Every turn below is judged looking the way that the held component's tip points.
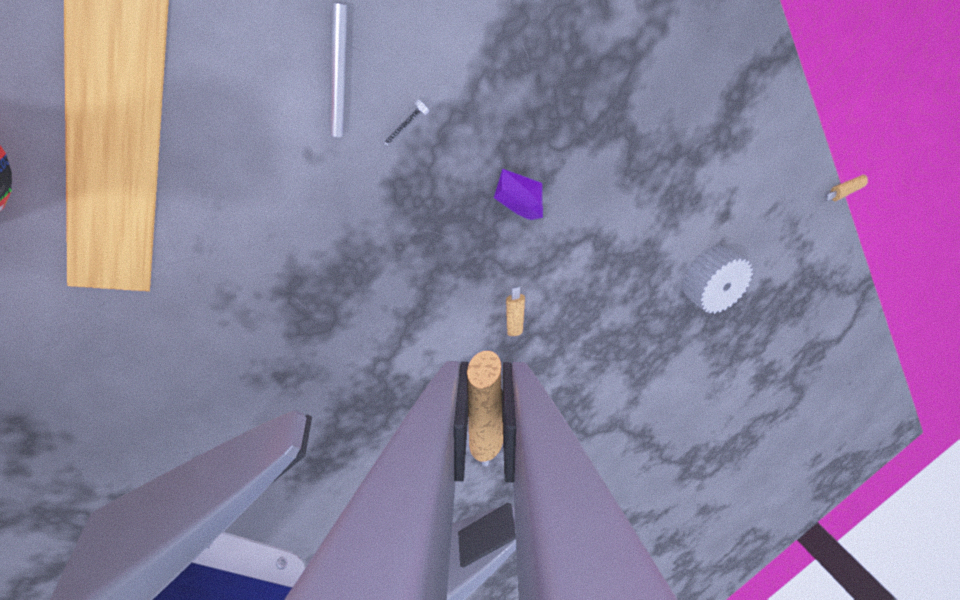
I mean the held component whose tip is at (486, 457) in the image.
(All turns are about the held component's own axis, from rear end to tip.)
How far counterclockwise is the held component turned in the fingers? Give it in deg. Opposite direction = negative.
-11

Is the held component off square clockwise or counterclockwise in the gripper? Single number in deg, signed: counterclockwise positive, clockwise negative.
-11
